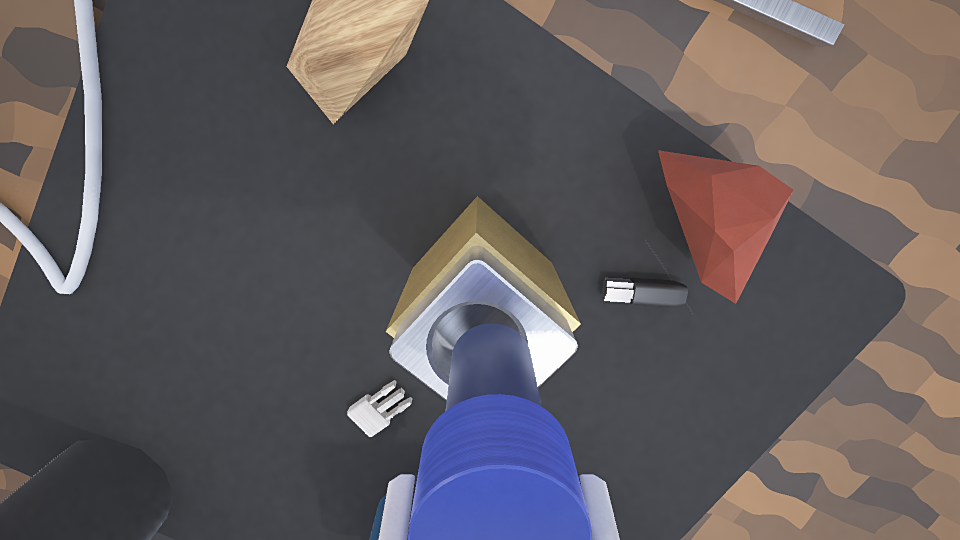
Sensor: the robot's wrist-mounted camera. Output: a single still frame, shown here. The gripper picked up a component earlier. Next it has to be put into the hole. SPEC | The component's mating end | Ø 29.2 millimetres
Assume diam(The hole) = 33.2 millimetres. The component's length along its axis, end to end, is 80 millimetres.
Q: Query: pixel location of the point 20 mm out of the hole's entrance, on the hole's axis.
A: (476, 376)
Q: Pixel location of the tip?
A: (491, 359)
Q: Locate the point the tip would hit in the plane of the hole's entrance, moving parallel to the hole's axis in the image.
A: (491, 359)
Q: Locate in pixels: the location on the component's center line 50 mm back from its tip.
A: (495, 449)
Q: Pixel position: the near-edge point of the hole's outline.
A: (476, 306)
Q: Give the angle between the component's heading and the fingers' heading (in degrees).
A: 14 degrees
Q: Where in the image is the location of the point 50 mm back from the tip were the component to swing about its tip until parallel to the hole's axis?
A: (495, 449)
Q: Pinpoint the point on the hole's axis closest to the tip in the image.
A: (477, 349)
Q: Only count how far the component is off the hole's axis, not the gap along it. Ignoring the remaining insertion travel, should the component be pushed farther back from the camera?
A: No.
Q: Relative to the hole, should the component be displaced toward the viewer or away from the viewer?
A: Toward the viewer
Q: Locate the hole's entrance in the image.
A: (477, 348)
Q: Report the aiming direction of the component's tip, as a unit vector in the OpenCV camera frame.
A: [0.00, -0.31, 0.95]
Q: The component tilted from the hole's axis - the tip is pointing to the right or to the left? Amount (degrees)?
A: 0 degrees
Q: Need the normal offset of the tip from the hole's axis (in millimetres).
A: 6.7 mm
